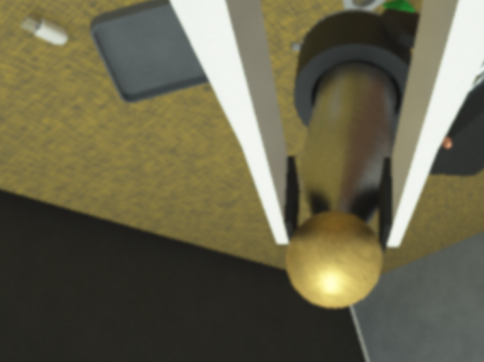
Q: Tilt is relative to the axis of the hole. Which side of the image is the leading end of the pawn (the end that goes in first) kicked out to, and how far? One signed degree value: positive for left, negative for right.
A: -5.0°

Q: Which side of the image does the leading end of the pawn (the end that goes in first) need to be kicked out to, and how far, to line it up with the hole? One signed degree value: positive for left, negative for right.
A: 5.0°

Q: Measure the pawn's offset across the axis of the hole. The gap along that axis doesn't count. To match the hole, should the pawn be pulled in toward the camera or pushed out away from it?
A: Pushed out

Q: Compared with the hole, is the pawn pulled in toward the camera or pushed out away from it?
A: Pulled in

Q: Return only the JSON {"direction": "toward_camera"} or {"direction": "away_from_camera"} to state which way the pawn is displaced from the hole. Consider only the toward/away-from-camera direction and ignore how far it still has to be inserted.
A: {"direction": "toward_camera"}
